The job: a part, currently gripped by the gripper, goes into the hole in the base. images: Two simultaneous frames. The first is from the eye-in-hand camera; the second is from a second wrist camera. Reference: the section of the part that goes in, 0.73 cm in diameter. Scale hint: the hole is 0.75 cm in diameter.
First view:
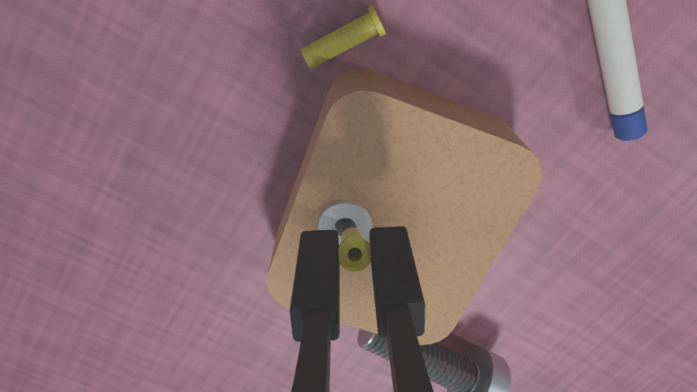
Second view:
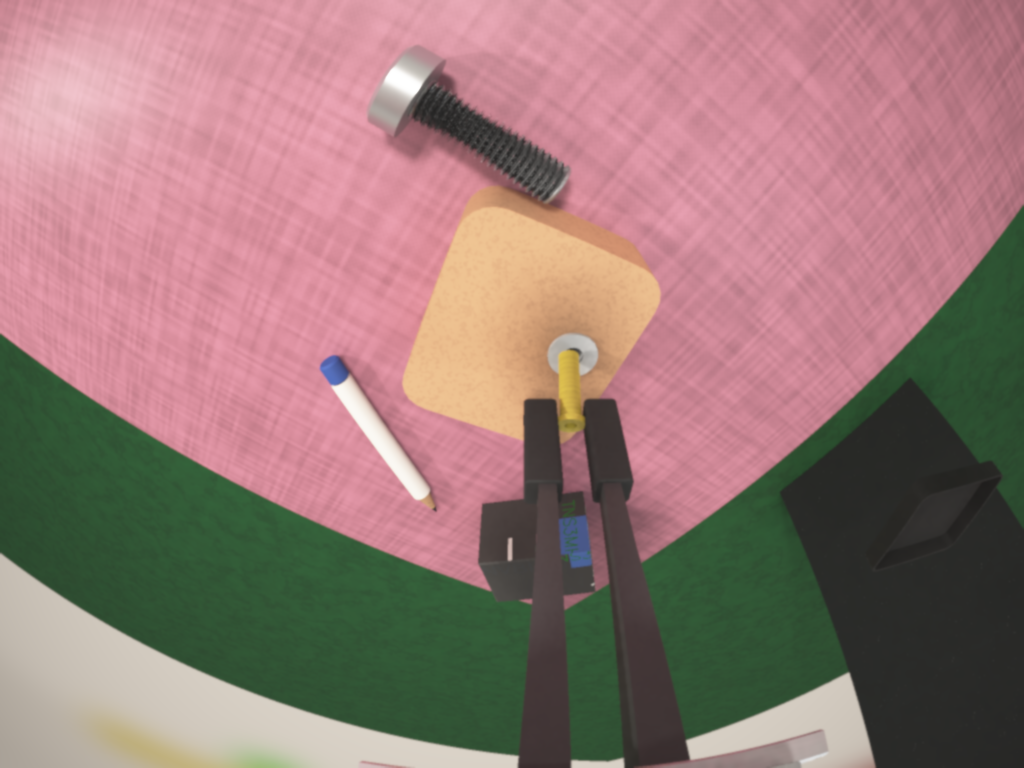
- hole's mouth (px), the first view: (345, 227)
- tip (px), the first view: (351, 238)
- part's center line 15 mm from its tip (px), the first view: (353, 246)
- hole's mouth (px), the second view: (573, 356)
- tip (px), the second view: (568, 356)
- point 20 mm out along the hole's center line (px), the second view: (578, 390)
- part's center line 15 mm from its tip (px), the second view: (569, 392)
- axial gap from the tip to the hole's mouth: 3.3 mm
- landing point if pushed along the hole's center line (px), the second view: (567, 351)
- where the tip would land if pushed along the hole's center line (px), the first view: (351, 233)
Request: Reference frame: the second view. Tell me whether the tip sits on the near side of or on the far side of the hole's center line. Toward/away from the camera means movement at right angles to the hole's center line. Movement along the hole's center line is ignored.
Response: near side
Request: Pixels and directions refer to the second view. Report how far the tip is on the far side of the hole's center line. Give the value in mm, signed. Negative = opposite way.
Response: -2.7
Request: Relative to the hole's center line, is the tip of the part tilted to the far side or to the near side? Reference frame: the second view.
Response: near side
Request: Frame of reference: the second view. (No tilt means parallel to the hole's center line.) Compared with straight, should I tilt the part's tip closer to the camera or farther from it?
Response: Farther from the camera.
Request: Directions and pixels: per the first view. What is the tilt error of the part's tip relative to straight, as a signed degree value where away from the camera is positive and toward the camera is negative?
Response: +22°
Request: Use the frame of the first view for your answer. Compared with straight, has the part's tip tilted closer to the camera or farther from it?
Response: Farther from the camera.
